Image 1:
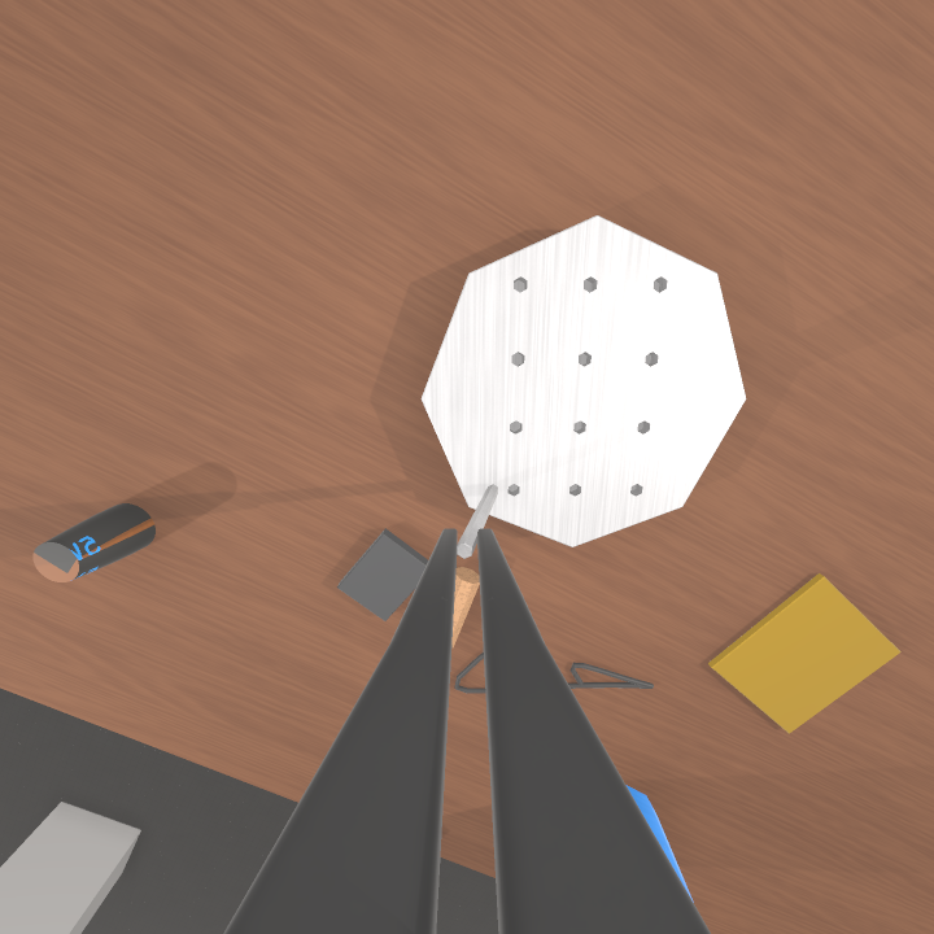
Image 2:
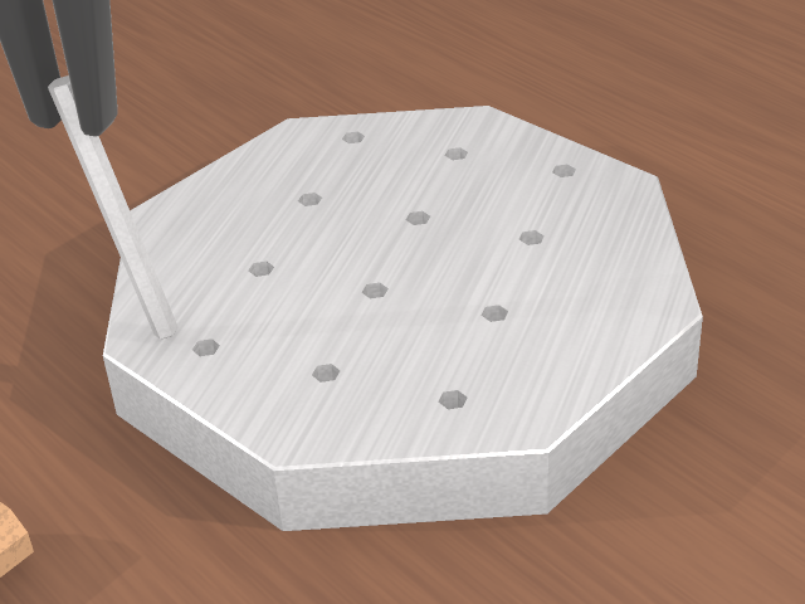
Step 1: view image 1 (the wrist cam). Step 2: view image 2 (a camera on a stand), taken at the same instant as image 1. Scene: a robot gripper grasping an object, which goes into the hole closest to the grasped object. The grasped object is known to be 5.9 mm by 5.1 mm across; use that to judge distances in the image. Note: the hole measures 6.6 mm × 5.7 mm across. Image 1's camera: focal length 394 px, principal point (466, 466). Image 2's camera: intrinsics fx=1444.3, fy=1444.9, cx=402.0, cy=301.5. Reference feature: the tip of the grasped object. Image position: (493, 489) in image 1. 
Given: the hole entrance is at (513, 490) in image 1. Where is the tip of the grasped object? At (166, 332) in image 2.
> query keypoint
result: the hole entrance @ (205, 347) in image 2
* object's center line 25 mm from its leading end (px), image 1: (484, 507)
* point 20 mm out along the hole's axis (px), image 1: (519, 504)
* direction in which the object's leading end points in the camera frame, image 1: [0.21, -0.25, 0.95]
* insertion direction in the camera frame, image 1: [0.00, -0.26, 0.97]
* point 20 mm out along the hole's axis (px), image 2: (193, 279)
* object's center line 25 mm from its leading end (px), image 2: (129, 244)
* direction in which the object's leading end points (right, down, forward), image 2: [0.24, 0.80, 0.55]
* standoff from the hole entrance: 1.5 mm
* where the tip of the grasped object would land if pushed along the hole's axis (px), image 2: (167, 337)
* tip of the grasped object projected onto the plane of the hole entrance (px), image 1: (492, 488)
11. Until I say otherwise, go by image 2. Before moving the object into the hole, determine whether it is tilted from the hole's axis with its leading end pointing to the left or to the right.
right
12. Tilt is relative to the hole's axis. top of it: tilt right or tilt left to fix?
right
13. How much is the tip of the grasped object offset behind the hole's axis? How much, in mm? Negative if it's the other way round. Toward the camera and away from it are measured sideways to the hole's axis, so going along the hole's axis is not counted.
6.3
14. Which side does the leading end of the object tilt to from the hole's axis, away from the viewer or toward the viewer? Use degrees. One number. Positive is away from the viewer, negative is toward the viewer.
-7
